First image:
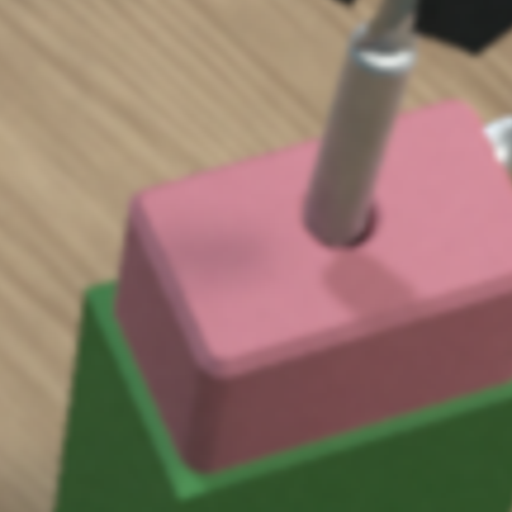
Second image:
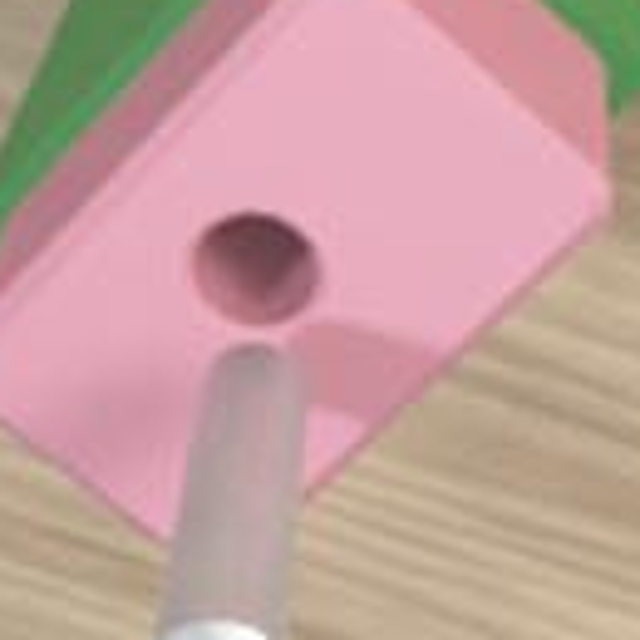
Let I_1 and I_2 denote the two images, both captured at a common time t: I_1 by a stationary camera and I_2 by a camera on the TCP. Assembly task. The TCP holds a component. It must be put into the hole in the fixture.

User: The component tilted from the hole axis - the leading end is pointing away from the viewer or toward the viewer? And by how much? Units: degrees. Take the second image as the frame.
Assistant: away, 1.9°

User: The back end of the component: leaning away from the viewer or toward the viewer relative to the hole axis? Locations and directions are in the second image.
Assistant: toward

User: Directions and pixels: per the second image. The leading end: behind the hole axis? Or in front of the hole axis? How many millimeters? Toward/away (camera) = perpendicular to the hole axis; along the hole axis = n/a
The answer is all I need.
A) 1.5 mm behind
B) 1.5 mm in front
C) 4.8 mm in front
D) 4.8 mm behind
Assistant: D

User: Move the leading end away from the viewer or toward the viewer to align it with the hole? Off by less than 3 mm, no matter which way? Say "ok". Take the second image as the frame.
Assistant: toward
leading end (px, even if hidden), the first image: (331, 221)
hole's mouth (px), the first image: (339, 214)
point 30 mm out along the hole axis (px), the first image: (372, 64)
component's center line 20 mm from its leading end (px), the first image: (361, 121)
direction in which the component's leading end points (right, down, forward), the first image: [-0.11, 0.51, 0.86]
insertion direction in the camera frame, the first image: [-0.06, 0.50, 0.86]
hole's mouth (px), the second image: (254, 276)
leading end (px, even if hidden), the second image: (256, 385)
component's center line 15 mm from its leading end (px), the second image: (240, 500)
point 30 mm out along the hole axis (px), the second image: (200, 513)
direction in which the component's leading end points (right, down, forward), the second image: [-0.04, -0.49, 0.87]
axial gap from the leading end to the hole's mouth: 6.0 mm
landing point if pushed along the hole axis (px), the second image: (265, 343)
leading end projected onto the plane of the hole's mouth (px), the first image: (325, 250)

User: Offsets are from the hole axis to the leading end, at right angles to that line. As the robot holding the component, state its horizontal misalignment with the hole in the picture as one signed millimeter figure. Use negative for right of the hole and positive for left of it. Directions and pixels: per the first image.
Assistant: +0.7 mm

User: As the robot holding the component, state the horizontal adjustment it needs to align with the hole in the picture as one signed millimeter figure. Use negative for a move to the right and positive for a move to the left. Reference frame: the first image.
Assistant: -0.7 mm
